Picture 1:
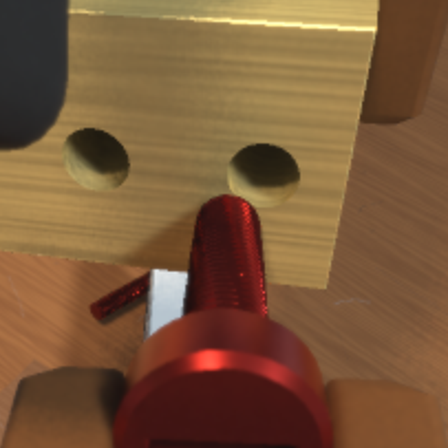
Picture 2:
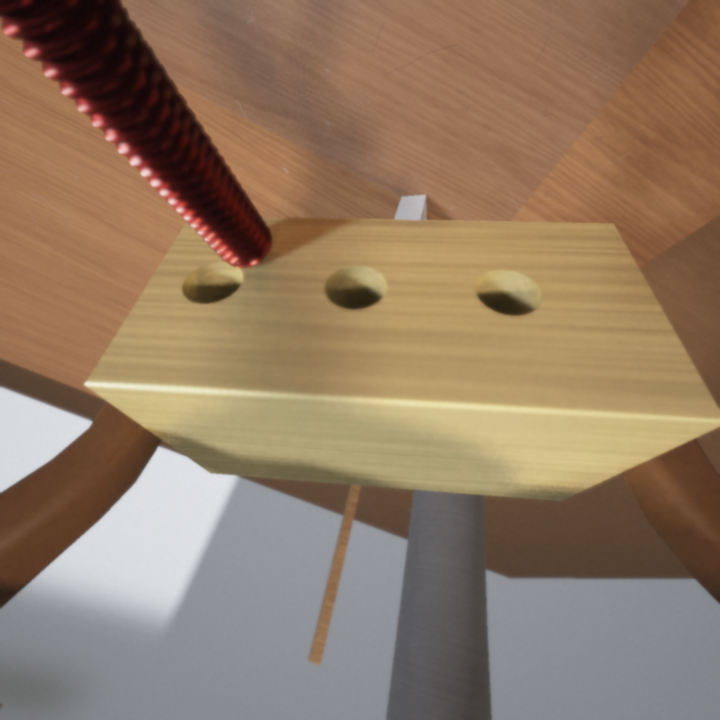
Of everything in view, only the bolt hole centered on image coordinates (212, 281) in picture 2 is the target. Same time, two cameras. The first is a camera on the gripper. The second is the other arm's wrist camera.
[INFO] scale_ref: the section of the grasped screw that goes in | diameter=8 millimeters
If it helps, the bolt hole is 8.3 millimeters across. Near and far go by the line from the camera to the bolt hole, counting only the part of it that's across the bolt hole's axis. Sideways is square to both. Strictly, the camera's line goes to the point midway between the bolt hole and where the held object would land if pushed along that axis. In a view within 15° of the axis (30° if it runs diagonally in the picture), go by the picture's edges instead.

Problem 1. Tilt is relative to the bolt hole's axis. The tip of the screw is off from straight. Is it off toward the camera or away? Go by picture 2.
away

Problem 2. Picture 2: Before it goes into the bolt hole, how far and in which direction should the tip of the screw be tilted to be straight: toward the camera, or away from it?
11° toward the camera

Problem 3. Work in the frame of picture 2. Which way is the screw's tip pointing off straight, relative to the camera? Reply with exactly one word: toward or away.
away

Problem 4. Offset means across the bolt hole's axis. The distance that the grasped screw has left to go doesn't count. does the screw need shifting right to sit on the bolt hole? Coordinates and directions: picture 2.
no

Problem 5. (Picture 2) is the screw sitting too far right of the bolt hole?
yes

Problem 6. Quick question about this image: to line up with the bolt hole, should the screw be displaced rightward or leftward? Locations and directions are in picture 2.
It should be displaced leftward.

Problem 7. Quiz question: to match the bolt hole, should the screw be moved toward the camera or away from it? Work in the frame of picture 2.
Toward it

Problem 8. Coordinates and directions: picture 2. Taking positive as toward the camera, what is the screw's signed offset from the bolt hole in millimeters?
-3 mm

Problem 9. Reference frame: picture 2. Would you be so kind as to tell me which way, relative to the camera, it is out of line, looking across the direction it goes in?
Away from the camera

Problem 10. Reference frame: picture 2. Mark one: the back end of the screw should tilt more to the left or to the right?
right

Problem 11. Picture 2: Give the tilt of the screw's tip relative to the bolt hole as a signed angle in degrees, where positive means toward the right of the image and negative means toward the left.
+15°

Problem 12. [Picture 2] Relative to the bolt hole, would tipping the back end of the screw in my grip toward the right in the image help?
Yes
